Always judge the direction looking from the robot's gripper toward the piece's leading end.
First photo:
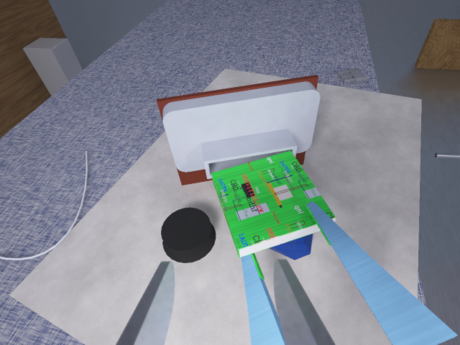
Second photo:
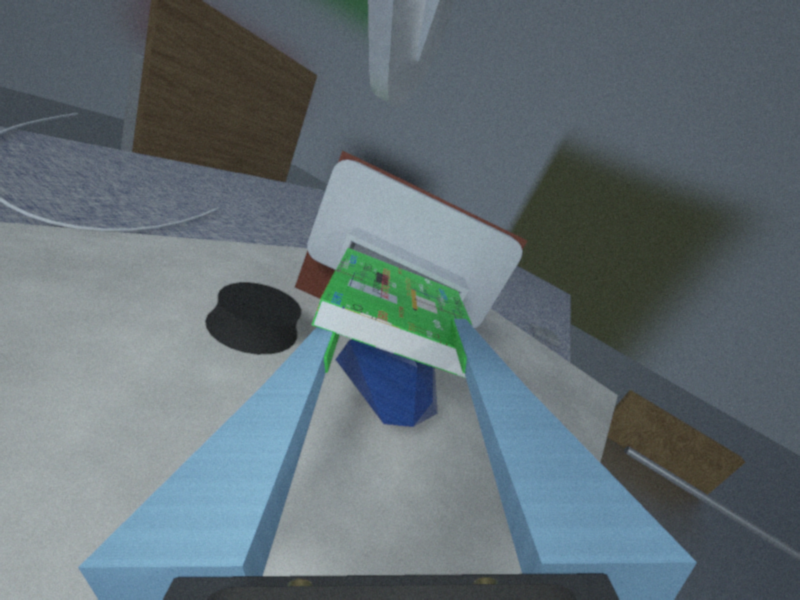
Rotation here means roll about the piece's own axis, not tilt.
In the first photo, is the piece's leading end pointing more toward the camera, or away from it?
Away
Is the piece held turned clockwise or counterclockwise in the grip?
Clockwise
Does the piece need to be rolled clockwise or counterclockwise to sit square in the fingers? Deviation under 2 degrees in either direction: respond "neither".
Counterclockwise
